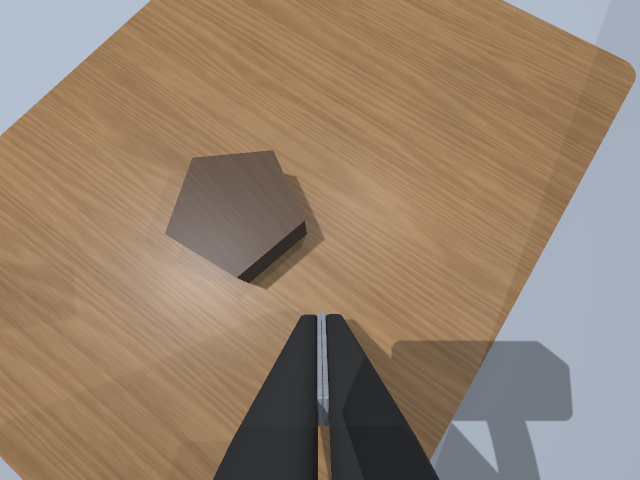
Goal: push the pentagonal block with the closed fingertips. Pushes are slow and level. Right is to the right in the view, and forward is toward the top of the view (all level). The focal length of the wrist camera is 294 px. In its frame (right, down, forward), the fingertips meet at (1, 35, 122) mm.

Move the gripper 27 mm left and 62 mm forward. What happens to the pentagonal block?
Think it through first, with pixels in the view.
The push goes from (321, 323) to (263, 185).
In the view, it goes mostly up.
The center of mass is at (240, 214).
The push's line passes right of the center of mass.
Pushing up, right of the center of mass, turns it counterclockwise.
Answer: It slides, and turns counterclockwise by about 35° (seen from above).
